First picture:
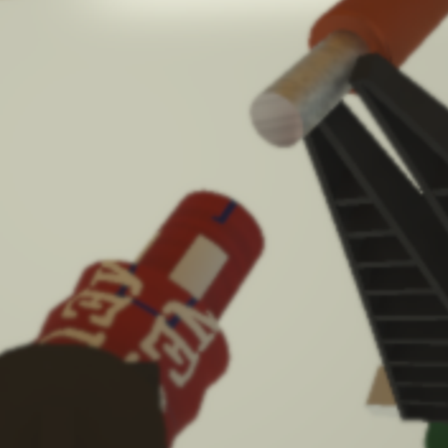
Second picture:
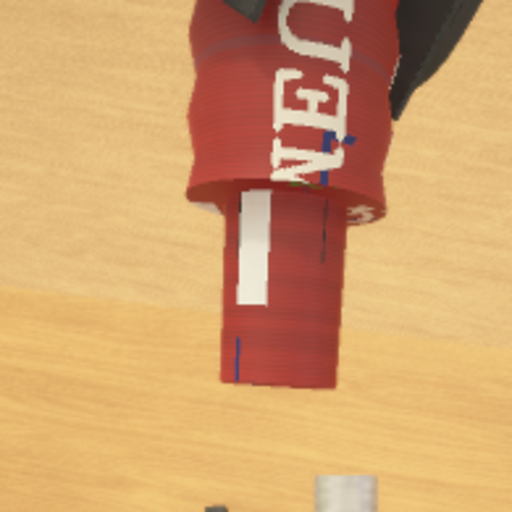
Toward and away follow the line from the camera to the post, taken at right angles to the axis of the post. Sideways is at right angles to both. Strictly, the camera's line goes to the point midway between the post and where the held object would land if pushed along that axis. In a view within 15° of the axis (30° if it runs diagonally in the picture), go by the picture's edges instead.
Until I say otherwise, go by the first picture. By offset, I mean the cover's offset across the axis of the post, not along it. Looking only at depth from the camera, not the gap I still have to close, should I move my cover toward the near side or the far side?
Toward the near side.
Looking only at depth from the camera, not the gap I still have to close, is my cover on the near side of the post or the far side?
It's on the far side.
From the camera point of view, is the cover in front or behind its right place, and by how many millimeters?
Behind, 12 mm
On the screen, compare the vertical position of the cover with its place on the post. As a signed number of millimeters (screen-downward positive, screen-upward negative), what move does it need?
-5 mm
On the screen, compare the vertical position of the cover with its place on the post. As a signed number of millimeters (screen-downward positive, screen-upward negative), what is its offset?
+5 mm
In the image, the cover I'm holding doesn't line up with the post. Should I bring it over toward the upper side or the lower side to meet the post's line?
upper
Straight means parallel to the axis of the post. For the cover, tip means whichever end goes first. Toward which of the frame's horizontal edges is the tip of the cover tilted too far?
Toward the top edge
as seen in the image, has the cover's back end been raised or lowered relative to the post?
it's been lowered.
